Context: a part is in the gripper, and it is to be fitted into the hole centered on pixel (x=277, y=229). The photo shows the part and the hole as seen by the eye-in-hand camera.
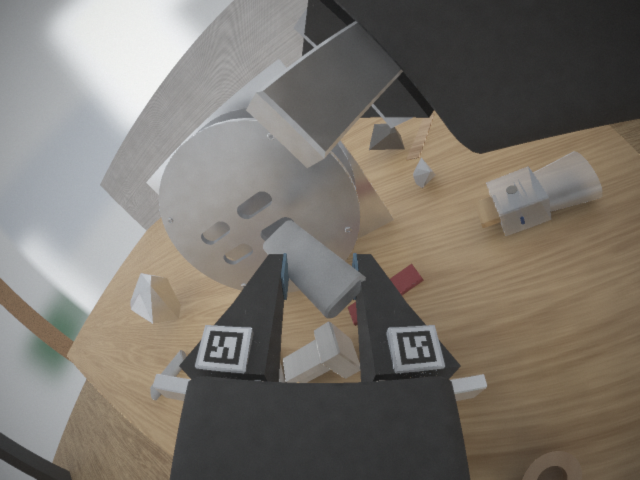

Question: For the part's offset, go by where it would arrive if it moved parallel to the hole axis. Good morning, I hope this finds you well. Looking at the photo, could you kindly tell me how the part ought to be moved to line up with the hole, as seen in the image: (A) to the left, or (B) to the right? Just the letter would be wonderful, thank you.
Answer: A
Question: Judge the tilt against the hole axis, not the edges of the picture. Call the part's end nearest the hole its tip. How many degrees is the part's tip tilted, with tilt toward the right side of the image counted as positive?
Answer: -29°
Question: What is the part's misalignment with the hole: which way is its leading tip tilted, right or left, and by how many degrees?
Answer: Left, 29 degrees
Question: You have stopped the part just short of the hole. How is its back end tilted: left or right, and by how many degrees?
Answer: Right, 29°
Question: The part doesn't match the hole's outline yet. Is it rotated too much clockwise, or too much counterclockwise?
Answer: It's rotated too much clockwise.
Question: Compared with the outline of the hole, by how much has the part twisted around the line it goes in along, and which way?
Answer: Clockwise, 5°.
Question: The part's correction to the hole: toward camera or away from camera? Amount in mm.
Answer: Away from camera, 12.3 mm.
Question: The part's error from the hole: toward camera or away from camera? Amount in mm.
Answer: Toward camera, 12.3 mm.
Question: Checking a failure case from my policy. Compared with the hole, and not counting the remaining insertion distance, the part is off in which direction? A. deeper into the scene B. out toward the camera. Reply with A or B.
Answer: B
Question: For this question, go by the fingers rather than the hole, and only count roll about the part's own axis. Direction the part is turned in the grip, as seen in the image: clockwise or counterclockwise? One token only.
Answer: counterclockwise
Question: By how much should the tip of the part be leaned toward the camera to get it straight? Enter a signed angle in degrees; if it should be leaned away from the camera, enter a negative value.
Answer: 19°
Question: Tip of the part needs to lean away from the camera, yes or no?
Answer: No
